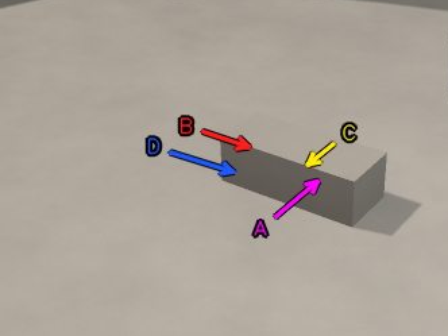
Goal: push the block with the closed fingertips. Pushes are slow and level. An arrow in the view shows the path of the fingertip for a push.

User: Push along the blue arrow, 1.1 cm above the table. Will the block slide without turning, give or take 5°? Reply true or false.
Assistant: true
